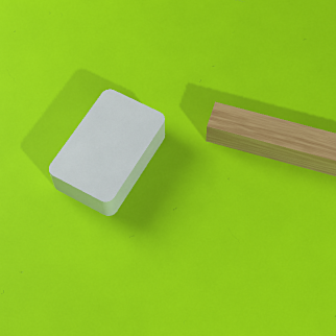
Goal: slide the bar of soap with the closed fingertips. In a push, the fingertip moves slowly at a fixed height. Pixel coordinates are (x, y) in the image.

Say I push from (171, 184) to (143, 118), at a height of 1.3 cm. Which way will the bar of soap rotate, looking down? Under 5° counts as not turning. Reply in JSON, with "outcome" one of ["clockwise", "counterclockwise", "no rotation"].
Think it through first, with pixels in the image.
In the image, it goes mostly up.
The center of mass is at (109, 151).
The push's line passes right of the center of mass.
Pushing up, right of the center of mass, turns it counterclockwise.
Answer: {"outcome": "counterclockwise"}
